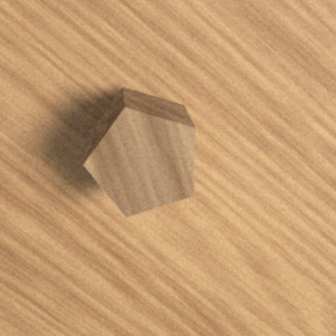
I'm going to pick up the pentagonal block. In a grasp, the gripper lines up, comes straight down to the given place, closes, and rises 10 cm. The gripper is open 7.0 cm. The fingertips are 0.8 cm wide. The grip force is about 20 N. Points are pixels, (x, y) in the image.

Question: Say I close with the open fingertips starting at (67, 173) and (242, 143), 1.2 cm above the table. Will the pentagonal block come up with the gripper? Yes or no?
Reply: Yes
